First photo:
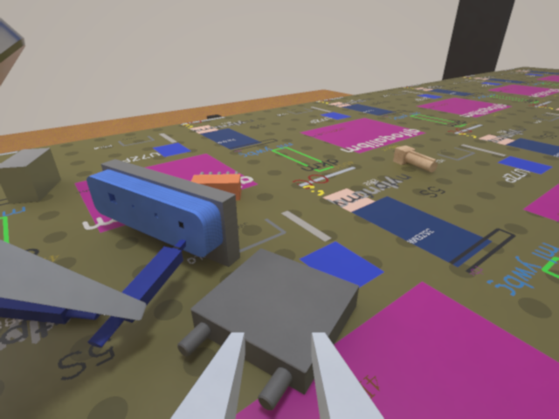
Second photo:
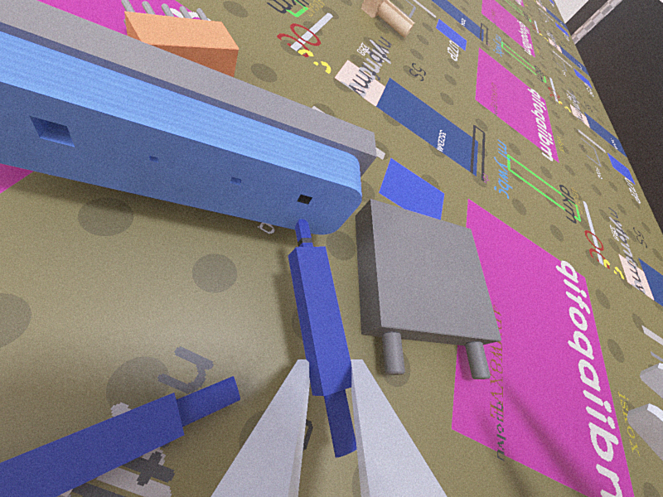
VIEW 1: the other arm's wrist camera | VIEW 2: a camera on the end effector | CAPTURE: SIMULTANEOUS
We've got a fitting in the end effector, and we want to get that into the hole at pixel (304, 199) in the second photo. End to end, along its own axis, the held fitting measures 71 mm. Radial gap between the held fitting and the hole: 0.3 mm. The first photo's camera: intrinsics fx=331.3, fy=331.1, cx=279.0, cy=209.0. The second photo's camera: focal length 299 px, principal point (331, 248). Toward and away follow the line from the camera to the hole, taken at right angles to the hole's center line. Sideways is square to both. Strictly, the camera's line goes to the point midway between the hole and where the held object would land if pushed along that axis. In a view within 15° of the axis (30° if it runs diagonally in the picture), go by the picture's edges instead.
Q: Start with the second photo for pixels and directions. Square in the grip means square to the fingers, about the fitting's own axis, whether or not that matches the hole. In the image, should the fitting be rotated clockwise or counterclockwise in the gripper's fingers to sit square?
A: counterclockwise
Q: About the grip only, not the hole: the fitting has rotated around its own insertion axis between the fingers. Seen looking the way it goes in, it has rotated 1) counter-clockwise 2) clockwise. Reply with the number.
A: 2
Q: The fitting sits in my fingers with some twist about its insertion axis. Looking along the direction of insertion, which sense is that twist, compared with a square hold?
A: Clockwise
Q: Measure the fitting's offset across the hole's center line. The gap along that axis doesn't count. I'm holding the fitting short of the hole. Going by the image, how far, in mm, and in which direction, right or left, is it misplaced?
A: 1.0 mm, left
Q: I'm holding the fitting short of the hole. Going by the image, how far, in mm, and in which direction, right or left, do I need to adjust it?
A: 1.0 mm, right
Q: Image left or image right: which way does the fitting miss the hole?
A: Image left
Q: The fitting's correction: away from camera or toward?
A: Toward the camera.
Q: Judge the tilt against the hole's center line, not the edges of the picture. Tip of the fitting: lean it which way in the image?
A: Right
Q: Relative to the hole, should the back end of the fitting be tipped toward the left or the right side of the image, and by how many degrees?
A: Toward the left side, 12 degrees
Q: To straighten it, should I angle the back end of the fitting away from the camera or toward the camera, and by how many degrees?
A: Toward the camera, 9 degrees
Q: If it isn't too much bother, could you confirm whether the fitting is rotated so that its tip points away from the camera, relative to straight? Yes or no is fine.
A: No
